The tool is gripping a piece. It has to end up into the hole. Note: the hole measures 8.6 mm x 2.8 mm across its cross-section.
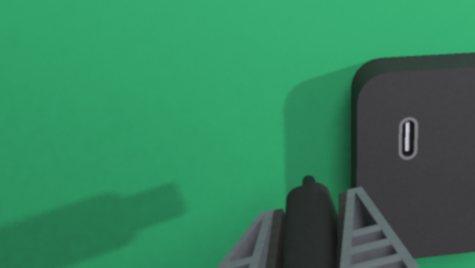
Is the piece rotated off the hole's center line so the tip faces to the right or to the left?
Right
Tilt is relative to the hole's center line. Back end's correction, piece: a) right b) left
a
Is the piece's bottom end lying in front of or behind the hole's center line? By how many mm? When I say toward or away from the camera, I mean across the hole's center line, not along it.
Behind, 0.1 mm
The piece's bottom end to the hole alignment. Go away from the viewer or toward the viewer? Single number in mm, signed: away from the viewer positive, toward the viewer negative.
-0.1
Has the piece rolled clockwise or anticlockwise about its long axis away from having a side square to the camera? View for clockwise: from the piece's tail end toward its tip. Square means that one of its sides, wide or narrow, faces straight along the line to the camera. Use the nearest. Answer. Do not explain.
Anticlockwise
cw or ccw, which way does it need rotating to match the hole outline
cw
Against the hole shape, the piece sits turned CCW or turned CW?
CCW
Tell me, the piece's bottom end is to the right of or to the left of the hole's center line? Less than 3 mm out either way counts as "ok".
Left
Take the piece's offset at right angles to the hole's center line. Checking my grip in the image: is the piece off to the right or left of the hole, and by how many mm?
Left, 21.9 mm
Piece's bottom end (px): (313, 192)
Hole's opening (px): (408, 138)
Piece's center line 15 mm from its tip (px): (314, 237)
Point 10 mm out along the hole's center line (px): (419, 161)
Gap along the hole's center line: 7.4 mm
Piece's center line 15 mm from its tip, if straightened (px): (321, 236)
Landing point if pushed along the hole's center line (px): (309, 173)
